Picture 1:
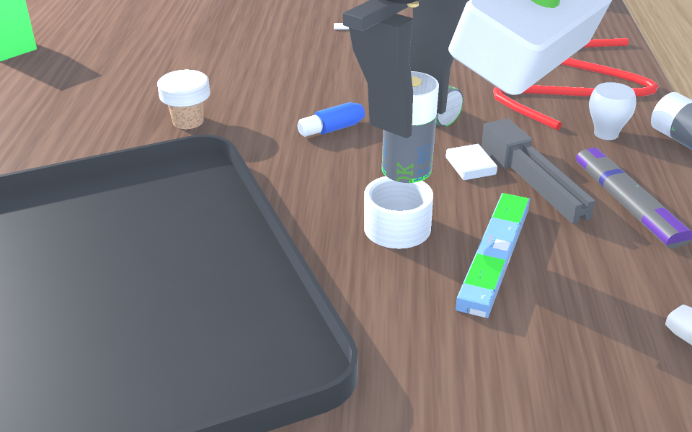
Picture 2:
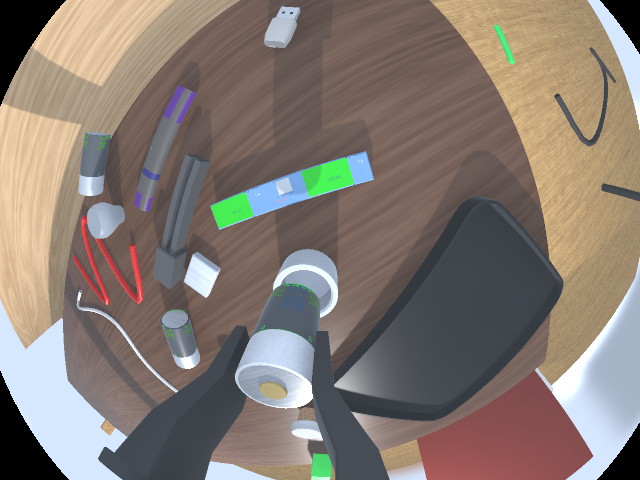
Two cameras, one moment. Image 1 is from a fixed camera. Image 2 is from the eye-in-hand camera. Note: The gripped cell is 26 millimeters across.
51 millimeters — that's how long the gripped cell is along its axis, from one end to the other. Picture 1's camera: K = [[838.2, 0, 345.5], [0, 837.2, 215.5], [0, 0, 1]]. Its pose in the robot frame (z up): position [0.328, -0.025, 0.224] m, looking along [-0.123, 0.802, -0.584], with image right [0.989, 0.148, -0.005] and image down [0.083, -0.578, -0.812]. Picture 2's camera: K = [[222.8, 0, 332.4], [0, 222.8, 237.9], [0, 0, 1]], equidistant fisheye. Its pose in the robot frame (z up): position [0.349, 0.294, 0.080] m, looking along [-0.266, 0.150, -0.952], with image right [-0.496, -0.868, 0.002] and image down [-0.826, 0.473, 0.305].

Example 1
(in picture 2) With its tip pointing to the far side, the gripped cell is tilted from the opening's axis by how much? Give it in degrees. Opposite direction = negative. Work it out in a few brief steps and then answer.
If it were straight, the gripped cell would be seen about 36° from end-on
It's seen about 35° from end-on
Its back end leans 36 - 35 = 1° to the near side, so its tip points to the far side
Answer: 1
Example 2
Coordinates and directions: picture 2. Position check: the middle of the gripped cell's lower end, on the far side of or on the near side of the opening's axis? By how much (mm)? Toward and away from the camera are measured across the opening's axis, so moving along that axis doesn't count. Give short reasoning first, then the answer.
Picture 2: tip at (294, 305), opening at (305, 294)
Picture 1: tip at (406, 169), opening at (398, 193)
Let g be the gap along the axis, d the offset away from picture 2's camera, and s the offset to the right in picture 2
s ≈ -4.1 mm
In picture 2 it looks 6.8 mm out along the axis: 0.54 g + 0.84 d + 0.03 s = 6.8
In picture 1 it looks 12.7 mm out along the axis: 0.83 g + 0.42 d - 0.37 s = 12.7
Solving: g = 13.8 mm, d = -0.6 mm
Answer: Near side, 0.6 mm
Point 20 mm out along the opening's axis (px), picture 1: (399, 161)
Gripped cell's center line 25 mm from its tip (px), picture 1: (409, 127)
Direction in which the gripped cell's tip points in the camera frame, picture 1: [-0.01, 0.80, 0.60]
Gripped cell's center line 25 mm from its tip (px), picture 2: (285, 339)
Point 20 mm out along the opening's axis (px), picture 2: (300, 316)
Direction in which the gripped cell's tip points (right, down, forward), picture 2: [-0.01, -0.28, 0.96]
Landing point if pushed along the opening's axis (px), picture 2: (298, 291)
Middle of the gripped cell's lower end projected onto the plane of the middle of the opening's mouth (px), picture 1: (405, 191)
